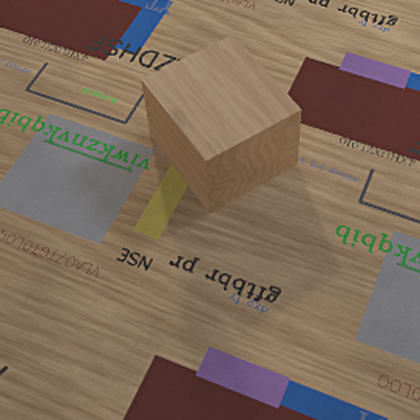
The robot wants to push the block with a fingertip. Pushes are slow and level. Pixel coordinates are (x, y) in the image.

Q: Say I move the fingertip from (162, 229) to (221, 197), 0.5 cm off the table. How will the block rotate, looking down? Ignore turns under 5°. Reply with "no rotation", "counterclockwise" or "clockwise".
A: counterclockwise
